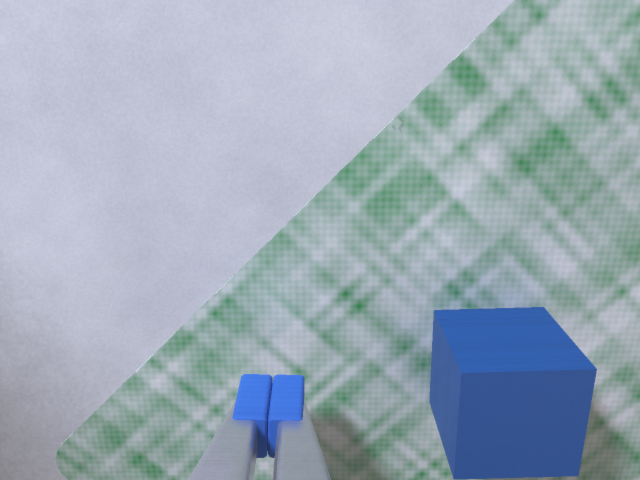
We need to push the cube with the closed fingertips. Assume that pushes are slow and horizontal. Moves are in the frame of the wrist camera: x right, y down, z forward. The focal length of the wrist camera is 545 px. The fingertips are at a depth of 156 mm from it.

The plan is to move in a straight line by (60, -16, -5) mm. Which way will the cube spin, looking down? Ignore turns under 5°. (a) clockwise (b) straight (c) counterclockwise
a
